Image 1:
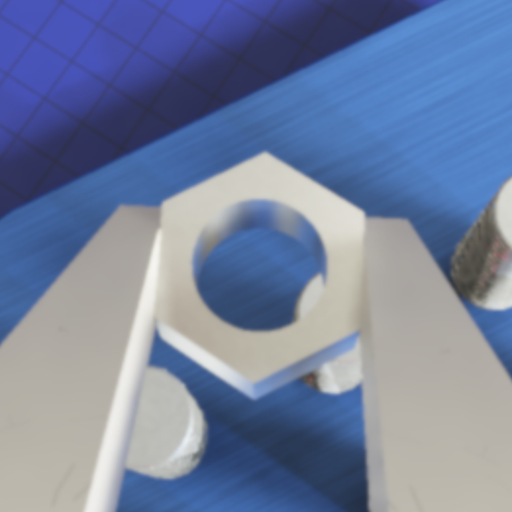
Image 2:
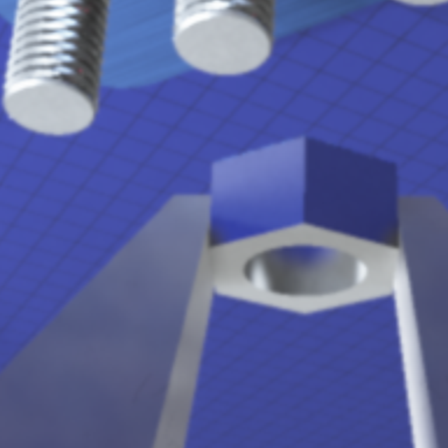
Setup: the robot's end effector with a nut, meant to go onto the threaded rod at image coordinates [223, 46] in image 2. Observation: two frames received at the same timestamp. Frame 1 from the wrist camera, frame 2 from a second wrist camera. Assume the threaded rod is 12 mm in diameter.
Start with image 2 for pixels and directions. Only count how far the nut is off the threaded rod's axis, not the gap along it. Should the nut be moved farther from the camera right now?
Yes
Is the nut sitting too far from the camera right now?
No
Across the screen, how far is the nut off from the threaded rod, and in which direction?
9.8 mm to the right
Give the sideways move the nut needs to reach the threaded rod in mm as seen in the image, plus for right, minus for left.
-9.8 mm
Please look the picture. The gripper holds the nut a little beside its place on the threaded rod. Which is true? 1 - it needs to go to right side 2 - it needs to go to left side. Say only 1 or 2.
2
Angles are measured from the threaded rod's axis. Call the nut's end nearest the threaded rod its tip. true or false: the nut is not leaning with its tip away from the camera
true
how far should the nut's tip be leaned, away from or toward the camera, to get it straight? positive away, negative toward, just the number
+3°
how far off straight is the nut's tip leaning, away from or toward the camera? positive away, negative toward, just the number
-3°
